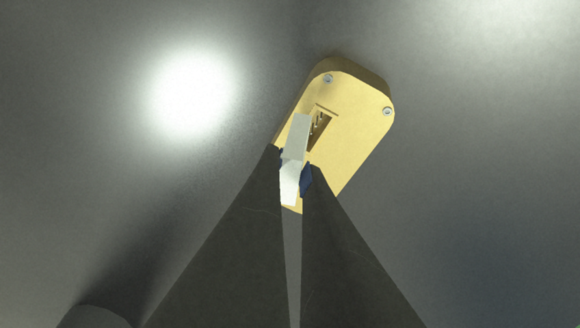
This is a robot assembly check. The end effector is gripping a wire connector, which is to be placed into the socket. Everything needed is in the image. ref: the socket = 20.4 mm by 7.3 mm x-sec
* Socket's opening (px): (313, 131)
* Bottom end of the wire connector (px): (300, 134)
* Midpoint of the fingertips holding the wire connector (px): (290, 162)
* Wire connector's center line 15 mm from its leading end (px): (294, 158)
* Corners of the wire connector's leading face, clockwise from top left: (294, 112), (312, 115), (305, 155), (289, 152)
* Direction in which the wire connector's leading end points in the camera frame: [0.17, -0.64, 0.75]
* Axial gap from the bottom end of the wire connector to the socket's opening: 13.5 mm
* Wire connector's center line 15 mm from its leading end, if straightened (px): (295, 155)
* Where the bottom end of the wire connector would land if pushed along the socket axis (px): (303, 118)
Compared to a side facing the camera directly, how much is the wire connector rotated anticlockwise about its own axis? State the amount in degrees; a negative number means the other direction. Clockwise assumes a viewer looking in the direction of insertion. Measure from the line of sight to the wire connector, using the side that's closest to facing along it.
4
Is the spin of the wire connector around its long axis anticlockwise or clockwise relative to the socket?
Anticlockwise
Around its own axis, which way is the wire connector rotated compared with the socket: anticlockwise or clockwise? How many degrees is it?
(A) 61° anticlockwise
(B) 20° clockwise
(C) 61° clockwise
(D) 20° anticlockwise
D
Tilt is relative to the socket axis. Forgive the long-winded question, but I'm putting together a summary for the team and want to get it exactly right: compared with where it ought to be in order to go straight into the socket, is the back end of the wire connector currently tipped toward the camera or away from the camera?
Away
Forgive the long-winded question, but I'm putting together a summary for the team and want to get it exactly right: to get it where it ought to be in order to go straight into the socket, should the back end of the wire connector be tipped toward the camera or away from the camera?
Toward
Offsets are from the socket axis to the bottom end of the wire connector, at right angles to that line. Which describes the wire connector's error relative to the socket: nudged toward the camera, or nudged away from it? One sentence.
It's nudged toward the camera.
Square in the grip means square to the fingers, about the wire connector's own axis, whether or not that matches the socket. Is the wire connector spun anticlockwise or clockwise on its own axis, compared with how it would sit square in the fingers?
Anticlockwise
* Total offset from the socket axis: 7.3 mm
